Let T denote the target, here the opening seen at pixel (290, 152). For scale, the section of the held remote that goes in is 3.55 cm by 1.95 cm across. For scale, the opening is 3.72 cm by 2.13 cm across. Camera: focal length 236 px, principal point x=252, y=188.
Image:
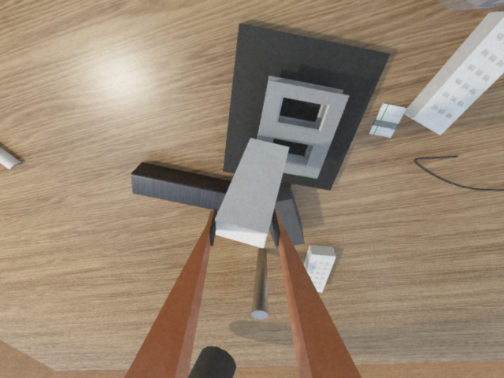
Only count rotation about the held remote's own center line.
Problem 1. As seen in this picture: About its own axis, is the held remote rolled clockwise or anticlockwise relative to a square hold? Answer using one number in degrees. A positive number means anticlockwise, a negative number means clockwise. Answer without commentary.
-3.6
